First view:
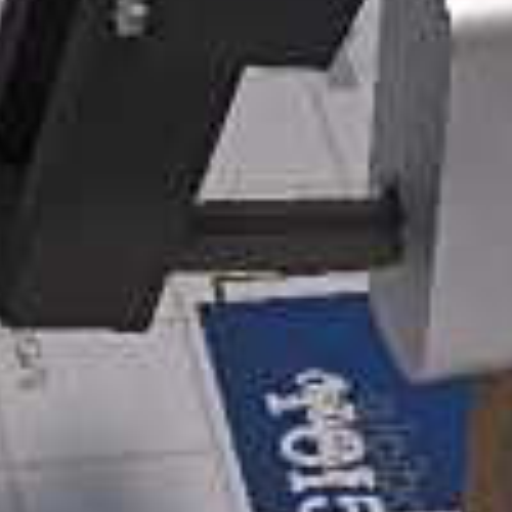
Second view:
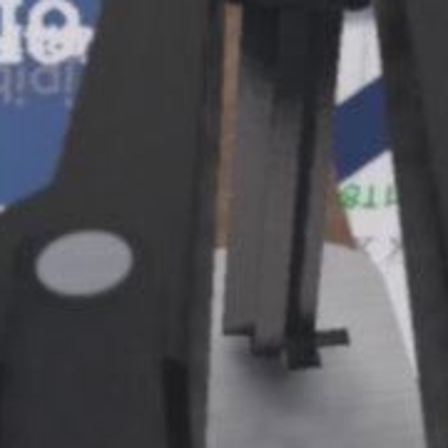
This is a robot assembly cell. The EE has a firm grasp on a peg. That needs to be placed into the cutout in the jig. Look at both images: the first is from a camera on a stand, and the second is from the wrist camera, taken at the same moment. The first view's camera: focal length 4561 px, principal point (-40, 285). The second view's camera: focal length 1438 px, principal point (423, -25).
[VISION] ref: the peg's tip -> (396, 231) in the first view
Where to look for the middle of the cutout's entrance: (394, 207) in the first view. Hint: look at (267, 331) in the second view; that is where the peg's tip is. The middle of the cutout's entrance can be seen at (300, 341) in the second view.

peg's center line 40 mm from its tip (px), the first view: (56, 241)
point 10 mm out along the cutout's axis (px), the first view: (311, 218)
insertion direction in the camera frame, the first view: [0.97, -0.13, 0.18]
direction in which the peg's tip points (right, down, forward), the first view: [0.99, -0.03, 0.15]
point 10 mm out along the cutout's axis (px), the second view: (298, 249)
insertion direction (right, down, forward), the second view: [0.00, 0.95, 0.32]
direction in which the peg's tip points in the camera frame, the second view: [-0.10, 0.93, 0.36]
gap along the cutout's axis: 0.6 mm
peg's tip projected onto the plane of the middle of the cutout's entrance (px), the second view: (268, 336)
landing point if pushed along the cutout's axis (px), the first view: (401, 231)
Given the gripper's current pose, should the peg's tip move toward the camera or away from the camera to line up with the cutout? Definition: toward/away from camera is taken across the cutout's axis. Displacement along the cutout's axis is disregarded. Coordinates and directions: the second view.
toward
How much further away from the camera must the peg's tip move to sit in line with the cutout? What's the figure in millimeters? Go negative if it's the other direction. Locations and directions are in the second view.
-1.1
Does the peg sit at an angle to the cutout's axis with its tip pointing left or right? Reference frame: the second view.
left
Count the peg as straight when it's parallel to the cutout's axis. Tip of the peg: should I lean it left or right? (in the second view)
Right.
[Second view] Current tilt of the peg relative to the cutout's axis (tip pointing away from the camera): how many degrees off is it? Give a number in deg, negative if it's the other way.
3.2
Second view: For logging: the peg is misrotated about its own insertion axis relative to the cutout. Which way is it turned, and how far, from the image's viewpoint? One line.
clockwise 5.2 degrees
